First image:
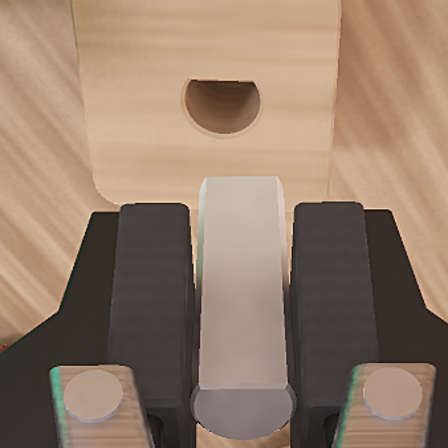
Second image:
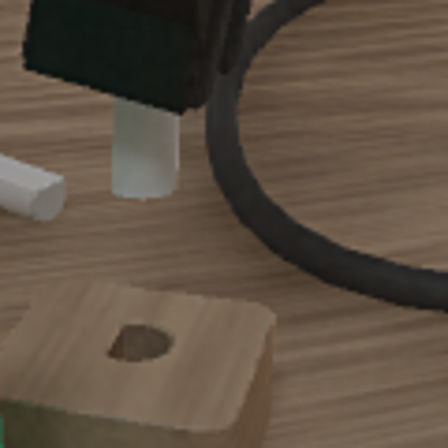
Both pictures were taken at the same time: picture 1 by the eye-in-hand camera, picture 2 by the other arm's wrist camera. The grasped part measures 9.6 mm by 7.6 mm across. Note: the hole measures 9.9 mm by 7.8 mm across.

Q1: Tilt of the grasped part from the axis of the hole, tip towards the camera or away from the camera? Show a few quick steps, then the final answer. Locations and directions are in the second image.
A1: If it were straight, the grasped part would be seen about 65° from end-on
It's seen about 69° from end-on
Its rear end leans 69 - 65 = 4° away from the camera, so its tip points towards the camera
Final answer: Towards
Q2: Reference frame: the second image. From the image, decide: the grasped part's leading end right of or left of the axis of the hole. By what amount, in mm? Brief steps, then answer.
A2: Tip at [141, 188], hole at [134, 340]
Gap along the axis ≈ 20.8 mm
Pushed straight in, it lands at [141, 325]
Its miss has a component of 6.7 px right
Scale that way ≈ 7.36 px/mm
Offset = 6.7 / 7.36 = 0.9 mm
Final answer: Right, 0.9 mm
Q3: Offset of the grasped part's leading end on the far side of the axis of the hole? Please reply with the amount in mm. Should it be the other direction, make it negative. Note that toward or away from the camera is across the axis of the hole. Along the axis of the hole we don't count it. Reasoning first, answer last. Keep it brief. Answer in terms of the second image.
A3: The second image: tip at [141, 188], hole at [134, 340]
The first image: tip at [241, 195], hole at [222, 102]
Let g be the gap along the axis, d the offset away from the second image's camera, and s the offset to the right in the second image
s ≈ 0.9 mm
In the second image it looks 19.8 mm out along the axis: 0.86 g + 0.52 d = 19.8
In the first image it looks 4.0 mm across the axis (right is positive): 0.9 d + 0.43 s = 4.0
Solving: g = 20.6 mm, d = 4.0 mm
Final answer: 4.0
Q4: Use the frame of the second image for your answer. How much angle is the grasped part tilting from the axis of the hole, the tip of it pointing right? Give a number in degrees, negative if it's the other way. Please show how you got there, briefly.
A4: Tip at [141, 188]
10 mm back along its center line: [142, 115]
If it were straight, that would be at [140, 117]
The difference has a component of 1.4 px right
At about 7.79 px/mm, that's 1.4 / 7.79 = 0.2 mm
Its rear end leans asin(0.2 / 10) = 1° that way, so its tip points left
Final answer: -1
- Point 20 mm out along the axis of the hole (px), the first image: [206, 191]
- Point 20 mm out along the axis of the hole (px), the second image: [134, 206]
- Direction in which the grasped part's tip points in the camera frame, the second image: [-0.03, 0.95, 0.31]
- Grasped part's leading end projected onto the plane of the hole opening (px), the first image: [253, 102]
